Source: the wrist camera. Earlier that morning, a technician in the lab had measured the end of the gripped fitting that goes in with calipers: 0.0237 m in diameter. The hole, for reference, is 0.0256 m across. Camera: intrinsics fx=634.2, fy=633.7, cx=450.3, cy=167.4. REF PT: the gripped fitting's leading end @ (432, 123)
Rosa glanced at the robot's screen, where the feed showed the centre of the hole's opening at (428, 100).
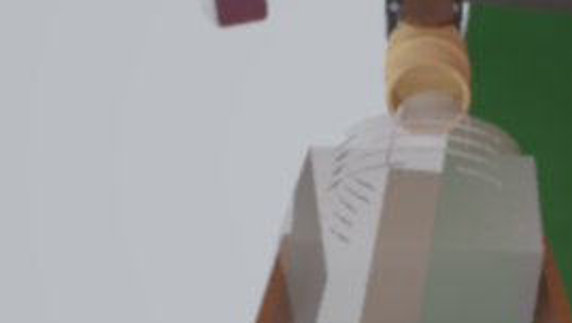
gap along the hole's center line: 28 mm
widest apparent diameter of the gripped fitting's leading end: 71 px
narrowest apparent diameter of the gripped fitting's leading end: 58 px
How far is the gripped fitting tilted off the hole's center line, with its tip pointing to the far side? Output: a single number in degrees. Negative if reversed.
-6
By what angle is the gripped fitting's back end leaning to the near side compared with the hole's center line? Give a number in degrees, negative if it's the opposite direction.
-6
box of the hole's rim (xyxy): [392, 67, 463, 131]
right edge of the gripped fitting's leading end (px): (468, 123)
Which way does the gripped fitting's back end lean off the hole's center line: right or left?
left
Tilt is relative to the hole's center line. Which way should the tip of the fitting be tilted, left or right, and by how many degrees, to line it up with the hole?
Left, 5 degrees
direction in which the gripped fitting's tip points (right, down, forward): [0.04, -0.63, 0.78]
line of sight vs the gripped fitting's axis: 35 deg
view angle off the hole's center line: 27 deg
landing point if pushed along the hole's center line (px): (430, 85)
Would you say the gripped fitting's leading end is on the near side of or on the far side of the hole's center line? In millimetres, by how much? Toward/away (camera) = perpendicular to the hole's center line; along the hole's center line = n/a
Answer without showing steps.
near side, 6 mm
